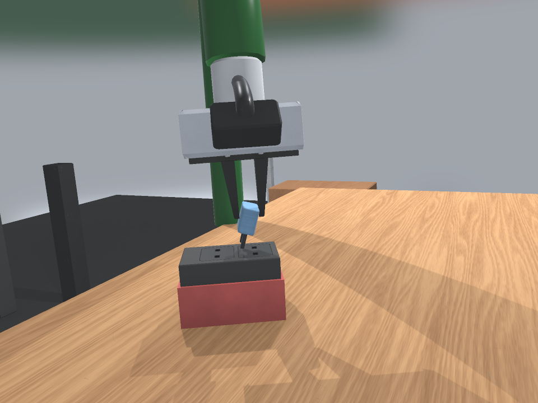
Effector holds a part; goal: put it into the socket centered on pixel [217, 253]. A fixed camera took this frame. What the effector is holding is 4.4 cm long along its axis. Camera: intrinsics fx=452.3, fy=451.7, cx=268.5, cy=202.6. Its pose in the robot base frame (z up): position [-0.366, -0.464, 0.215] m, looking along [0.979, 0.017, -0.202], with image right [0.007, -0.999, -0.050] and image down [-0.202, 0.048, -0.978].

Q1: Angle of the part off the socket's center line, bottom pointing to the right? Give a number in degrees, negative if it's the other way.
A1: -16.1
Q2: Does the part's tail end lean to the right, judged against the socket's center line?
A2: Yes
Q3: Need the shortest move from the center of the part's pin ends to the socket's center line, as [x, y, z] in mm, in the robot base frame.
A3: [-2.7, 26.5, 0.0]
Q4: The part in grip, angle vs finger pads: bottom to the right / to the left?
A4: Left
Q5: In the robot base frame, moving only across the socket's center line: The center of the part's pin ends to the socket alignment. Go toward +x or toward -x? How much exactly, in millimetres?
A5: Hard to tell from this view: probably between 12.0 mm -x and 2.0 mm +x. A closer look or another angle would help.
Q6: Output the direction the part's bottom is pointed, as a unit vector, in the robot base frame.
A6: [-0.03, 0.28, -0.96]
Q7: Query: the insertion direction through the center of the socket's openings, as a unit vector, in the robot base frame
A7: [0.00, 0.00, -1.00]
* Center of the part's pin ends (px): [241, 244]
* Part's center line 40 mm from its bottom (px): [249, 209]
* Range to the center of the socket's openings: 49.1 cm
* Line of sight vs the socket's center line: 72.5 degrees
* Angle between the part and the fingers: 18.2 degrees
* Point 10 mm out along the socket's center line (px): [216, 244]
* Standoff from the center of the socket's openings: 7.2 mm
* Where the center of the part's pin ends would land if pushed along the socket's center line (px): [242, 251]
